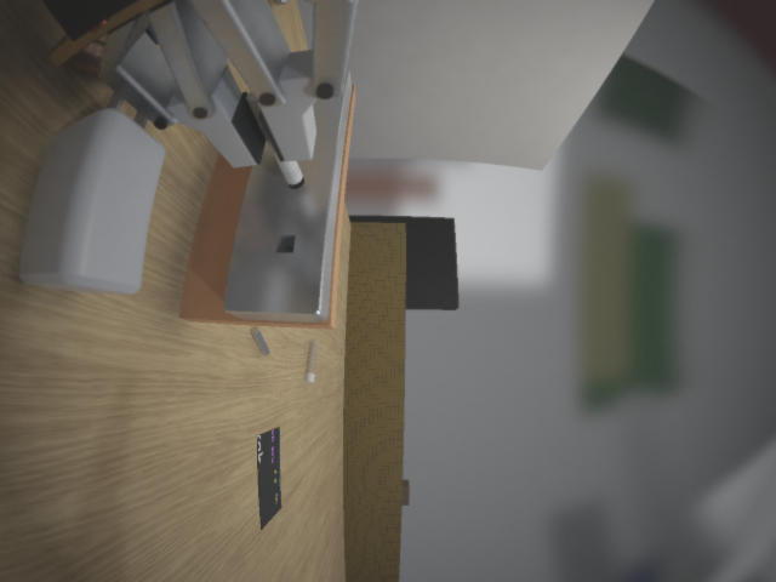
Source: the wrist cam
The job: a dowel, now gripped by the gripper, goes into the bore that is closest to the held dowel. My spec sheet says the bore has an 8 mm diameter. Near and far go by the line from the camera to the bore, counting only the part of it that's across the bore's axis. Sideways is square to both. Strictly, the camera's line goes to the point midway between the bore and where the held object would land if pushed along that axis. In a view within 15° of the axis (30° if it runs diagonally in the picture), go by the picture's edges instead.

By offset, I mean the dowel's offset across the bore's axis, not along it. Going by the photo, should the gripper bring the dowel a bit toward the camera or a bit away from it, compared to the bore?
A bit away from the camera, 2 mm.

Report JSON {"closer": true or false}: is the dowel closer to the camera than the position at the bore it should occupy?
{"closer": true}

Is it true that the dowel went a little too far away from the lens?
No
